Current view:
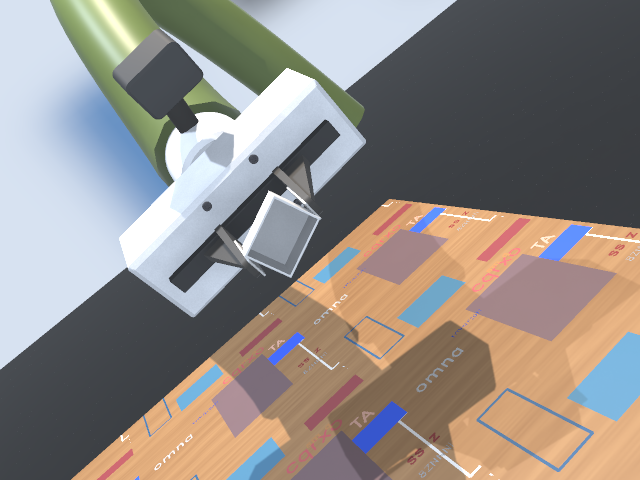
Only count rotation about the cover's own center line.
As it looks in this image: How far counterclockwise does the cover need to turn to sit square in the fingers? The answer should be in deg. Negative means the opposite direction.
-19
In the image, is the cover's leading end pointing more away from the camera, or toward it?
Toward
